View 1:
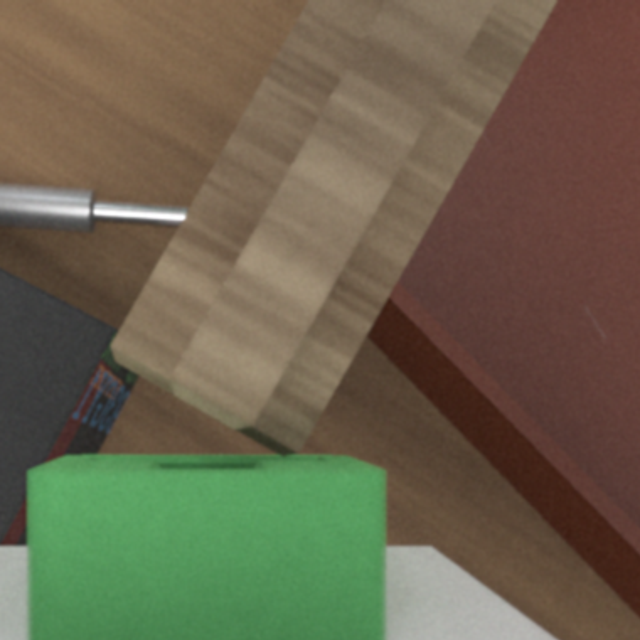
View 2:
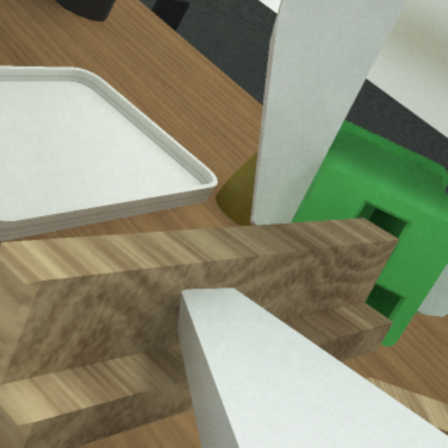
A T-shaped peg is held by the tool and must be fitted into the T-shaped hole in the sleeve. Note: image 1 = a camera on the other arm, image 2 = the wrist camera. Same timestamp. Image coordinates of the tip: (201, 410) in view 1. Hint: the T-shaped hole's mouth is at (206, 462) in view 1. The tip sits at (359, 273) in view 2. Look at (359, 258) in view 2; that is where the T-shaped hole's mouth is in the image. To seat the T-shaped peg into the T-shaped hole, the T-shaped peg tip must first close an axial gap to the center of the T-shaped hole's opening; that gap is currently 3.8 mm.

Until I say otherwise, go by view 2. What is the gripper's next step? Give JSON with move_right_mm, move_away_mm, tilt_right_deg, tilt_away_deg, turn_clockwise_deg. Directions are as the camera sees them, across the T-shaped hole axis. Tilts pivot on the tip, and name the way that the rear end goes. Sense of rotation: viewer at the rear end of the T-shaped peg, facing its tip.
{"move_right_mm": 0.1, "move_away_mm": -1.2, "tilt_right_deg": 26, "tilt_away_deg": 15, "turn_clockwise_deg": 2}
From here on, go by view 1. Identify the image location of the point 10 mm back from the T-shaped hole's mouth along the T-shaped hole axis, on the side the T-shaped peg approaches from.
(206, 325)
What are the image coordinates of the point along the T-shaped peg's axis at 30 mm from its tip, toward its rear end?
(402, 58)
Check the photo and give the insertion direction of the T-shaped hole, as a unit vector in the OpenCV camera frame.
[0.00, 1.00, 0.00]
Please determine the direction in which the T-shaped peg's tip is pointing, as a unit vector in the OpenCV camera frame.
[-0.50, 0.87, -0.01]
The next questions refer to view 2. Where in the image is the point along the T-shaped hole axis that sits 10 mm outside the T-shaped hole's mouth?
(360, 281)
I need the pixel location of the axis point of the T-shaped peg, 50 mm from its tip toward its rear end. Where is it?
(154, 308)
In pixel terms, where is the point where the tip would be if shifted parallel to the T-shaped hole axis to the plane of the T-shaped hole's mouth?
(358, 265)
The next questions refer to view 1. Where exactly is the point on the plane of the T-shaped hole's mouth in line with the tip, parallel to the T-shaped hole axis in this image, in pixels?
(201, 461)
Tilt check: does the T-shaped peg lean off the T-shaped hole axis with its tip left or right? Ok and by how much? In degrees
Left, 30 degrees
